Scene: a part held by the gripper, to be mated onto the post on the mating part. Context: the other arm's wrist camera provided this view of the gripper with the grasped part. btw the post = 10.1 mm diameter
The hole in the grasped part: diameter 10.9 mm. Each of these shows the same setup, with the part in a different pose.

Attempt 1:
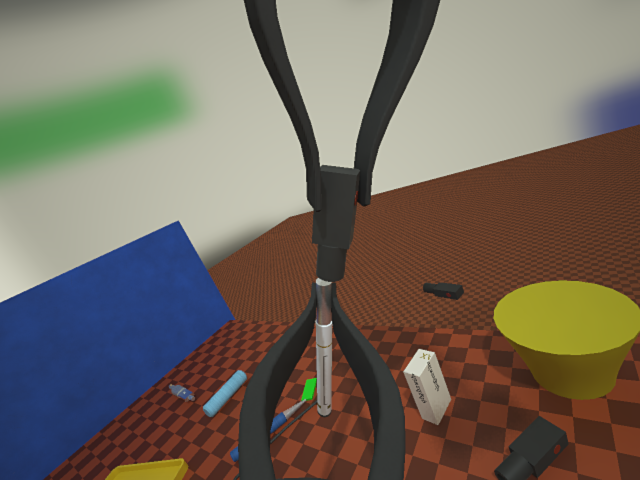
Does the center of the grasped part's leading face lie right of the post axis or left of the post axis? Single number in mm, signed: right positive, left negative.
+3.9
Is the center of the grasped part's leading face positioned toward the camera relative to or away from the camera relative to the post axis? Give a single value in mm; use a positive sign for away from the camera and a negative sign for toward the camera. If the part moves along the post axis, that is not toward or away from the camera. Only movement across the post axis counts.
-8.7
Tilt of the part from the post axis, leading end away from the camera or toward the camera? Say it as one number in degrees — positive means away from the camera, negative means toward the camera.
-1.4
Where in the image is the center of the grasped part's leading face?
(330, 274)

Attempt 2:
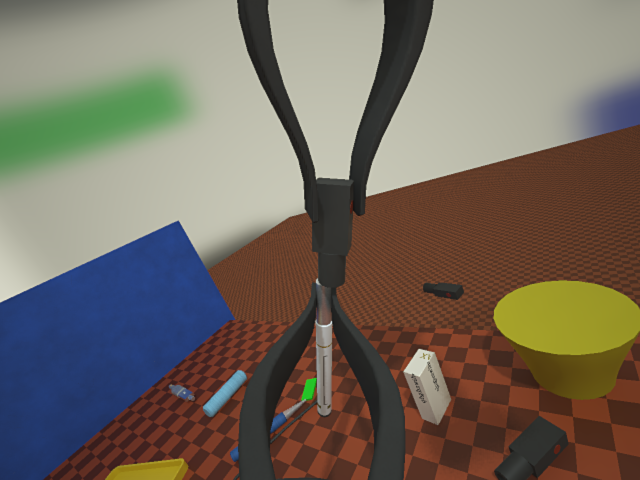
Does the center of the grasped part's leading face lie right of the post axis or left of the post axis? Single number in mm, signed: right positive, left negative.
+4.9
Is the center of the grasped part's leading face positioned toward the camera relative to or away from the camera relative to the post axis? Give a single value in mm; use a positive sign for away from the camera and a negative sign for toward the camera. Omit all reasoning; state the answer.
-3.1
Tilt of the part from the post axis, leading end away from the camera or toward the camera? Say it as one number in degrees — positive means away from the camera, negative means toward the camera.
-3.0
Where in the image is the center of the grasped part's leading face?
(331, 280)

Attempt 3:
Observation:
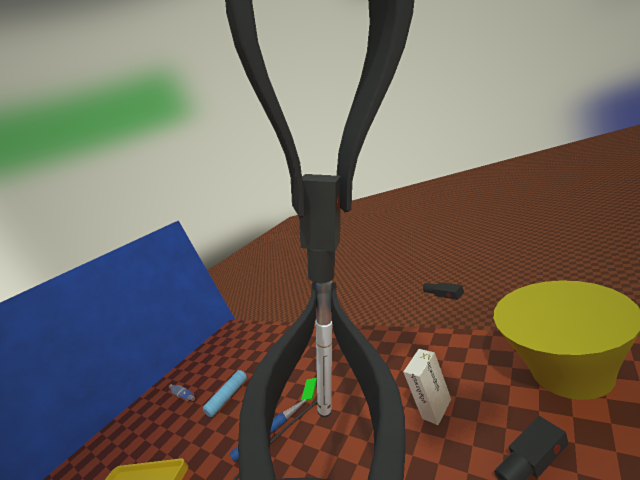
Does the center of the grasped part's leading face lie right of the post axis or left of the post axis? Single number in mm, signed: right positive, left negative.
-1.5
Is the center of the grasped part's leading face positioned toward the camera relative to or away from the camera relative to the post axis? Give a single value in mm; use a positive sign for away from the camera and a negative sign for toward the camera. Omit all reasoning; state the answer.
-0.6
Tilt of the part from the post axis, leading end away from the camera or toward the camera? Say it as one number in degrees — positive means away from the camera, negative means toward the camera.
-1.6
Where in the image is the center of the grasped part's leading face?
(321, 276)

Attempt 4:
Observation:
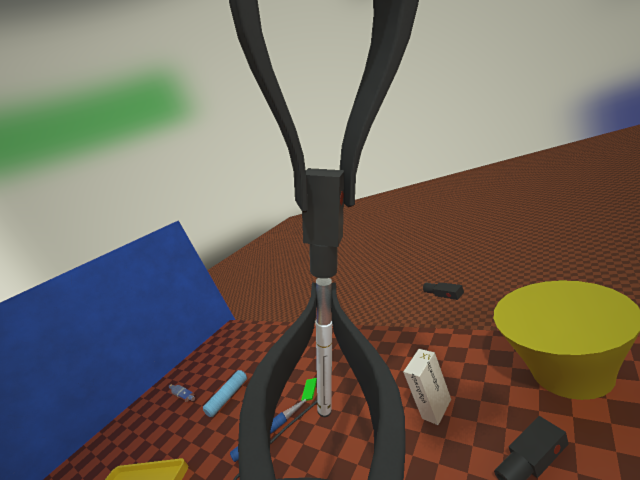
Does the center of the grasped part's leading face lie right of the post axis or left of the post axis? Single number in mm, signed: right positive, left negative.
0.0
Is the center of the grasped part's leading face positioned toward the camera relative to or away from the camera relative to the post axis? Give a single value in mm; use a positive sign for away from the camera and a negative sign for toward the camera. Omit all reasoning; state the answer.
0.0
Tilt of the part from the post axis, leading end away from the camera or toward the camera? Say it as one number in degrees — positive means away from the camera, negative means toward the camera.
0.0
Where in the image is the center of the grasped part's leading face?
(323, 271)

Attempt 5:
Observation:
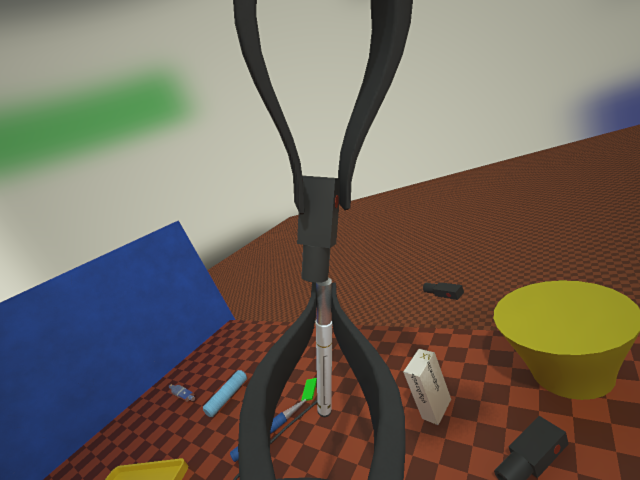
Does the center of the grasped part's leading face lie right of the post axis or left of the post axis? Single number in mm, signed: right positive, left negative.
-5.5
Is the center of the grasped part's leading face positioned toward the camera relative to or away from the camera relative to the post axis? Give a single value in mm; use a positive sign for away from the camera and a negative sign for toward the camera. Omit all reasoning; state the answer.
-1.5
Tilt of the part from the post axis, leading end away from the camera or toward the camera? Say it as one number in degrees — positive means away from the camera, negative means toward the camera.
-15.3
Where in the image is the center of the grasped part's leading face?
(314, 278)
